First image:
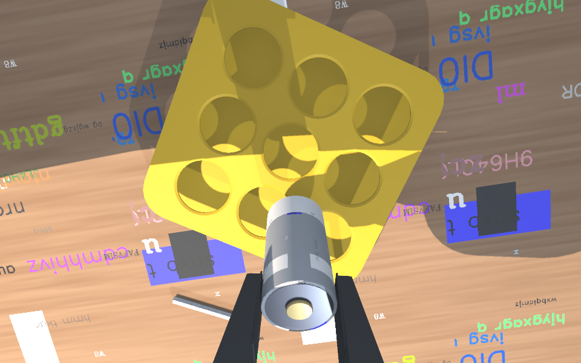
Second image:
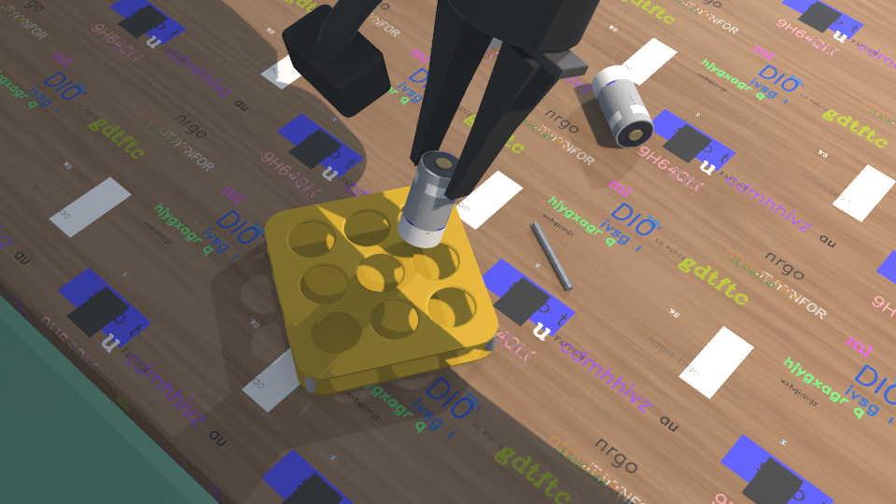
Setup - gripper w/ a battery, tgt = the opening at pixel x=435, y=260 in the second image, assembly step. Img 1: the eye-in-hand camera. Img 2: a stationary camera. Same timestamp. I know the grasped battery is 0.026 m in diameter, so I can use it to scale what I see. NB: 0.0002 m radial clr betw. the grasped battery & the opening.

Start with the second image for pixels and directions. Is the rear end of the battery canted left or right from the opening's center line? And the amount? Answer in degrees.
13.6 degrees right

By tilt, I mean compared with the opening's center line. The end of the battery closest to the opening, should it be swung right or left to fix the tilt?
It should be swung right.
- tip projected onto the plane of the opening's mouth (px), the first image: (295, 212)
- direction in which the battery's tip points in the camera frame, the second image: [-0.28, 0.74, 0.61]

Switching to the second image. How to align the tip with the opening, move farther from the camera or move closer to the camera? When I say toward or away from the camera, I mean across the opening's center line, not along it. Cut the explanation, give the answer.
closer

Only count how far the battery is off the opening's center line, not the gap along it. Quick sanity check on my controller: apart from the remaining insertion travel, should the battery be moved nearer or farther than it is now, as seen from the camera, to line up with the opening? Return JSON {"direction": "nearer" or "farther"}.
{"direction": "nearer"}
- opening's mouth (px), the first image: (264, 212)
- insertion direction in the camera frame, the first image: [0.02, -0.19, 0.98]
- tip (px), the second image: (419, 233)
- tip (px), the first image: (295, 218)
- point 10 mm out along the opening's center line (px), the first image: (262, 218)

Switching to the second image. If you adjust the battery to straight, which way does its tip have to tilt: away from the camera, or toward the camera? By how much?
Away from the camera, 14.5 degrees

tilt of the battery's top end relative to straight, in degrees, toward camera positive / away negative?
-14.5°
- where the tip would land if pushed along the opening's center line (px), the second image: (418, 243)
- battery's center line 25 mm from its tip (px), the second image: (431, 199)
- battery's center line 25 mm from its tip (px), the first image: (296, 256)

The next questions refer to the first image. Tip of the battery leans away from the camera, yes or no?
No

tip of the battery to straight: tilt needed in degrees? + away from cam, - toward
+19.1°

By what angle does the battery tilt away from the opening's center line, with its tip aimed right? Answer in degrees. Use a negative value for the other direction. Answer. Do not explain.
-4.9
